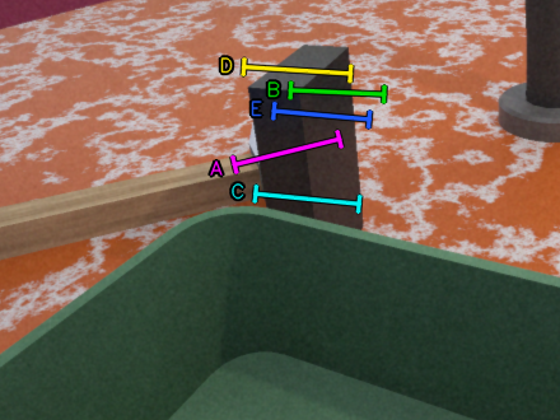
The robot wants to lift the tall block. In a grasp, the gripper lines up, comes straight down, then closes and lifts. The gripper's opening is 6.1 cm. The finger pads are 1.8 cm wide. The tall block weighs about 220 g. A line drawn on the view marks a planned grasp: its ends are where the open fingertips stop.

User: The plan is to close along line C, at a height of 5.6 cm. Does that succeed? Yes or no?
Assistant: Yes
